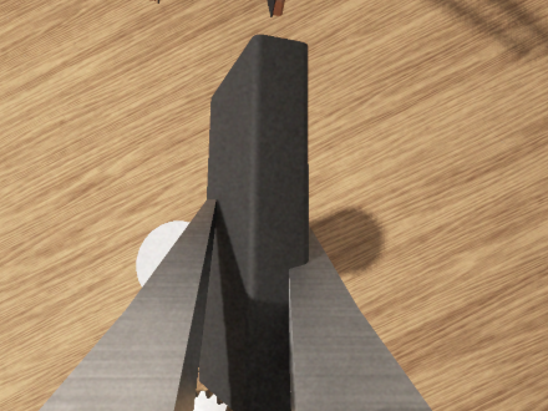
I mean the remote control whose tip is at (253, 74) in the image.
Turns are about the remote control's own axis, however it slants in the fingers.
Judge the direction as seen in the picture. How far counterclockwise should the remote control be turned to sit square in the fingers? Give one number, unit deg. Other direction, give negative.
20

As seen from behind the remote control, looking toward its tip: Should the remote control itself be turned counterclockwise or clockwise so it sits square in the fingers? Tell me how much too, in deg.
Counterclockwise, 20°

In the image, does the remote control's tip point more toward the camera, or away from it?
Away
